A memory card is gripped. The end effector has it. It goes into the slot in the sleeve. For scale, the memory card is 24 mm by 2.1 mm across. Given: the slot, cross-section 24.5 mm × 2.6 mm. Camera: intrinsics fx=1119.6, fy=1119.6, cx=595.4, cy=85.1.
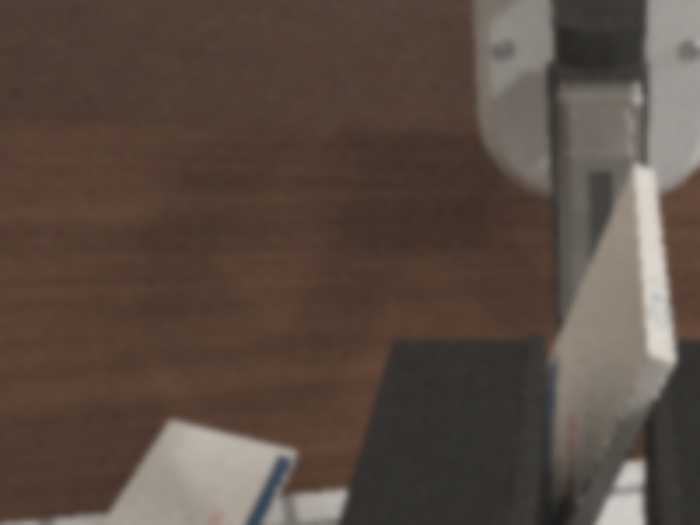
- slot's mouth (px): [600, 272]
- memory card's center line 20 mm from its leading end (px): [601, 385]
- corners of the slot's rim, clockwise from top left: [588, 172], [612, 172], [611, 365], [589, 365]
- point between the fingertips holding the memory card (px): [595, 421]
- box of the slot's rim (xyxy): [588, 172, 612, 365]
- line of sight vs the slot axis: 30°
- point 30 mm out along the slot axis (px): [601, 445]
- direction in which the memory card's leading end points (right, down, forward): [0.00, -0.36, 0.93]
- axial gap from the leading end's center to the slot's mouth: 9 mm
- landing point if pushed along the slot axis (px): [600, 224]
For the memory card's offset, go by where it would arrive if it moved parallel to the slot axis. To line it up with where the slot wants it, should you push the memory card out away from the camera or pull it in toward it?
Push out
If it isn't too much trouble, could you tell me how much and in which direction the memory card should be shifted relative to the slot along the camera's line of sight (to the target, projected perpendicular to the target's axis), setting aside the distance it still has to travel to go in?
6 mm away from the camera
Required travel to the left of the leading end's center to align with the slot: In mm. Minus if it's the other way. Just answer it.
0
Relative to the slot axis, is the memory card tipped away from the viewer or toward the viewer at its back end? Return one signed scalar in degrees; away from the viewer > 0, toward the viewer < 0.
1
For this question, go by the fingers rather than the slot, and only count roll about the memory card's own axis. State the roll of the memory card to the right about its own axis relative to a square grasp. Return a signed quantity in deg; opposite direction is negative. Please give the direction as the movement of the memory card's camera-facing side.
21
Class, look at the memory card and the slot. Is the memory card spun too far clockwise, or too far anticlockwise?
clockwise
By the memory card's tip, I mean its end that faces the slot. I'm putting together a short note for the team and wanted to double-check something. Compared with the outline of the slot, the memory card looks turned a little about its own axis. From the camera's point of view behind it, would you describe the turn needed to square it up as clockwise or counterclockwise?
Counterclockwise
